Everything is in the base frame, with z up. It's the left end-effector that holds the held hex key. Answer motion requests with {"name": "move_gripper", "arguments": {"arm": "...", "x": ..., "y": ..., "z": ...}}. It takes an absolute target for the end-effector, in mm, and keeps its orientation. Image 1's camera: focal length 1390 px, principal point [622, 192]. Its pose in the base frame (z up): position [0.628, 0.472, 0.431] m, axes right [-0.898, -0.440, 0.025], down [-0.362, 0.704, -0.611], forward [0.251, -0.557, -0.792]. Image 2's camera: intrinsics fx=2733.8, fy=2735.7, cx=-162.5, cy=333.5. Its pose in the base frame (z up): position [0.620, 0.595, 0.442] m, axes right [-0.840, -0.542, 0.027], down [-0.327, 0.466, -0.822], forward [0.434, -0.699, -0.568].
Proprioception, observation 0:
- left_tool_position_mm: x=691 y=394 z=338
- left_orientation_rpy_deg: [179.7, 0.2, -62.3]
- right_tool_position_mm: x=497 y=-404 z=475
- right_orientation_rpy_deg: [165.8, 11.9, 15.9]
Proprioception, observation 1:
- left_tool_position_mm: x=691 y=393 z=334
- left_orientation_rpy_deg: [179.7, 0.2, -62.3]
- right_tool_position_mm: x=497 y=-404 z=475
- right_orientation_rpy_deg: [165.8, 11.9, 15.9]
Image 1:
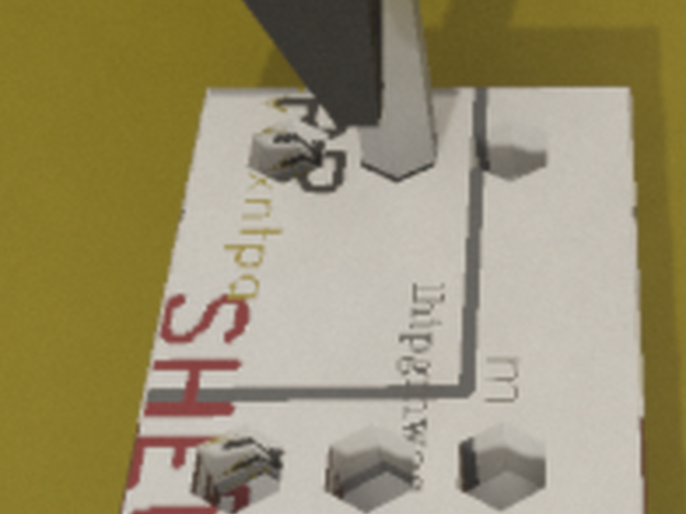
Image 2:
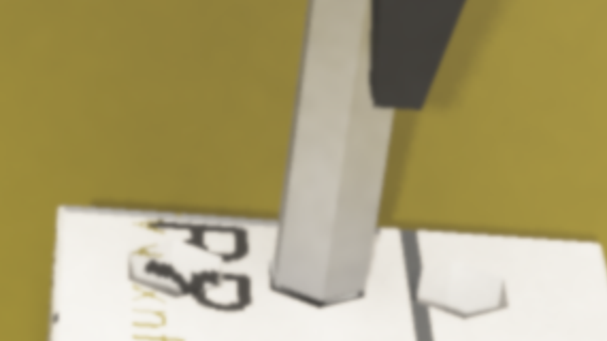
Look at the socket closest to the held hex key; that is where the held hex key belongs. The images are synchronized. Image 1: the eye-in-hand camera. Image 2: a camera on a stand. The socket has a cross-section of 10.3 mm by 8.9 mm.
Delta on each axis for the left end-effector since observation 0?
x=0 y=-1 z=-4

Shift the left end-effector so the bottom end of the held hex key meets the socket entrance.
{"name": "move_gripper", "arguments": {"arm": "left", "x": 691, "y": 393, "z": 334}}
